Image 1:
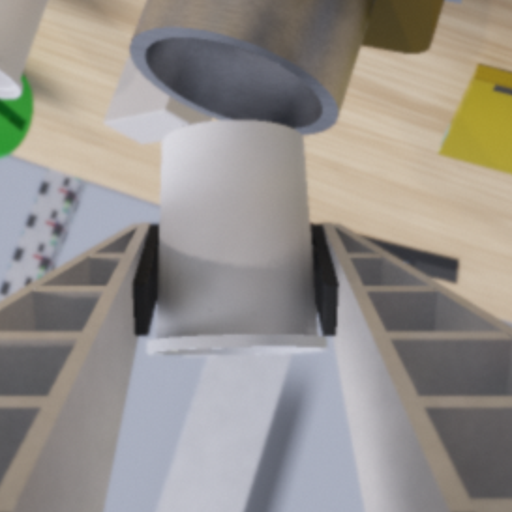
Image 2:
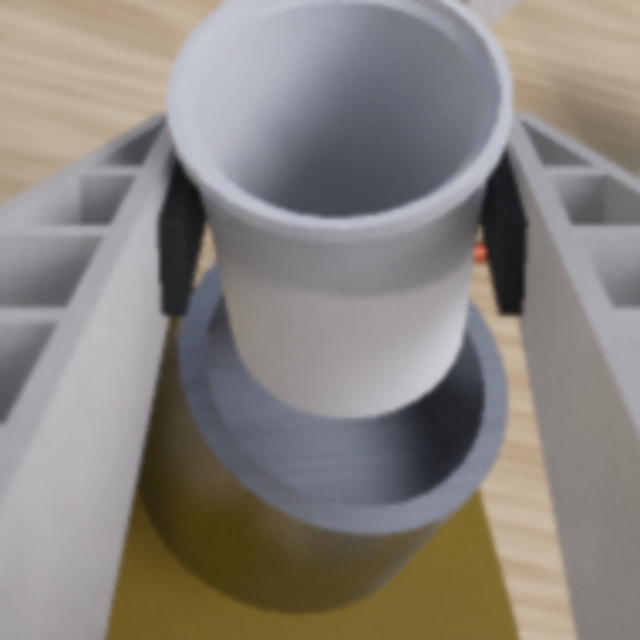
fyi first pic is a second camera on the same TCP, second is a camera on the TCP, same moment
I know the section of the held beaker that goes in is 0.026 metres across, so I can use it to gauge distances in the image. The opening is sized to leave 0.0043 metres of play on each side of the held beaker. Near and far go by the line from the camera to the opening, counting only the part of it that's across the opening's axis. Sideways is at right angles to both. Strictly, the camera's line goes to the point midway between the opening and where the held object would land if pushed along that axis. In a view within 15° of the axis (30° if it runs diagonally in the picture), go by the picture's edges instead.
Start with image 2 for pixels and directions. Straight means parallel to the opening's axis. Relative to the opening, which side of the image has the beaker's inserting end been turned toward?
Right

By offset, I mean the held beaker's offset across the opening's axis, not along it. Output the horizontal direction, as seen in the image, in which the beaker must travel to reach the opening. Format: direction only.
right
